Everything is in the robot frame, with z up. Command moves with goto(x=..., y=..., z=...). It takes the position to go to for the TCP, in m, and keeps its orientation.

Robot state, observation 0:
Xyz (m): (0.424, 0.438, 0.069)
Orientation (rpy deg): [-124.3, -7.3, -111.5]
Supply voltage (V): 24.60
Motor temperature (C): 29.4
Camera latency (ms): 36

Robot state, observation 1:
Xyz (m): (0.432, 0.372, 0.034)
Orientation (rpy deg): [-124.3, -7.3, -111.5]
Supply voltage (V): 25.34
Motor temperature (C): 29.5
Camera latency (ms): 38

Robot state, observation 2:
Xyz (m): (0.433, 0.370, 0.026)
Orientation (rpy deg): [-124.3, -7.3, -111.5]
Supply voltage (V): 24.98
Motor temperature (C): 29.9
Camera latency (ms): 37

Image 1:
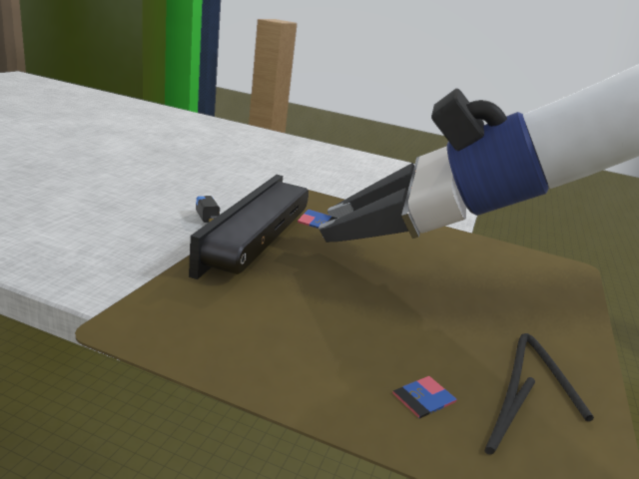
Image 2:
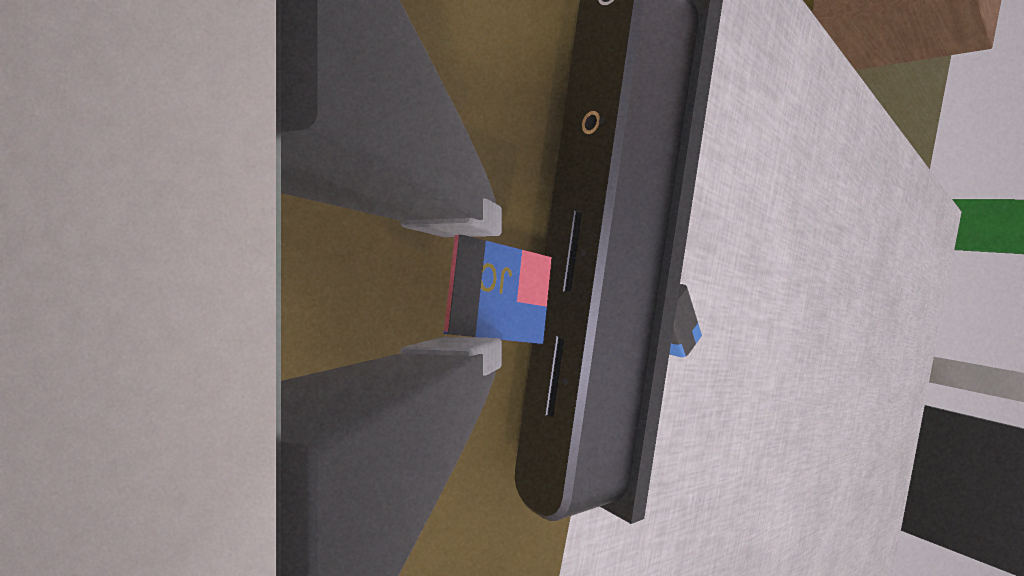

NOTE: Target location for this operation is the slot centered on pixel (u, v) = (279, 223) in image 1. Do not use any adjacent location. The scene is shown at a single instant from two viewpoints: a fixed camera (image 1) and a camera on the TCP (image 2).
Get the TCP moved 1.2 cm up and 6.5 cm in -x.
goto(x=0.368, y=0.370, z=0.038)
